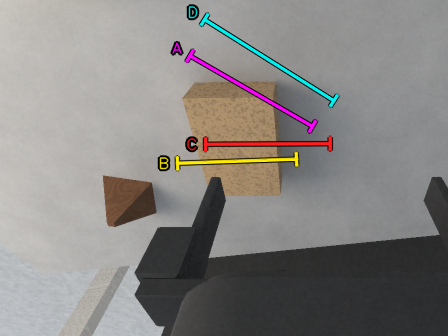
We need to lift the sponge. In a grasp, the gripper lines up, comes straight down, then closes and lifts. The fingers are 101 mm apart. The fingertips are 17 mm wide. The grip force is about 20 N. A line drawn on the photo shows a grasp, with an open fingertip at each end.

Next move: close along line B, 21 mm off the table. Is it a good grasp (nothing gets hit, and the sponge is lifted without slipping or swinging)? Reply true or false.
true
